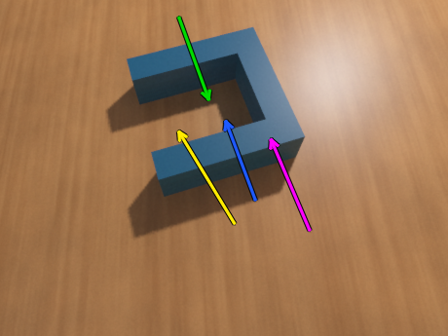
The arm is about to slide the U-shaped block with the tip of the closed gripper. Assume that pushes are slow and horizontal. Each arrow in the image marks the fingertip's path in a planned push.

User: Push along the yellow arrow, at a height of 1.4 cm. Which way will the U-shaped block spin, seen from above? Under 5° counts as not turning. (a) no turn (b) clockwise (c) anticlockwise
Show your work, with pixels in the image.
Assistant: The push goes from [234, 223] to [178, 131].
In the image, it goes mostly up.
The center of mass is at [222, 104].
The push's line passes left of the center of mass.
Pushing up, left of the center of mass, turns it clockwise.
Answer: b
